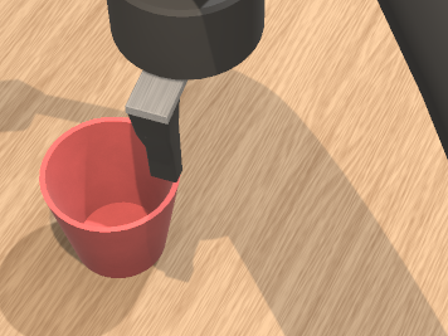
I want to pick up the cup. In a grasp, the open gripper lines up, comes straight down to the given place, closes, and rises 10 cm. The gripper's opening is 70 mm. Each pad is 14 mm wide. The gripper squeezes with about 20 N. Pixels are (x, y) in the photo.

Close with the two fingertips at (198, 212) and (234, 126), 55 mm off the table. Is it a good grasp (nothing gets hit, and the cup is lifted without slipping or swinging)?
No.
